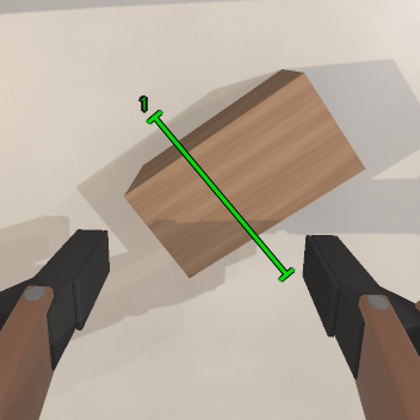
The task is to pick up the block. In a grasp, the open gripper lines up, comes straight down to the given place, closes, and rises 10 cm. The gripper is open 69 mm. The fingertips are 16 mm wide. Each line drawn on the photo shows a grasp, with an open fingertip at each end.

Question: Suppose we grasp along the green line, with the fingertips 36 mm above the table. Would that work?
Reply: No
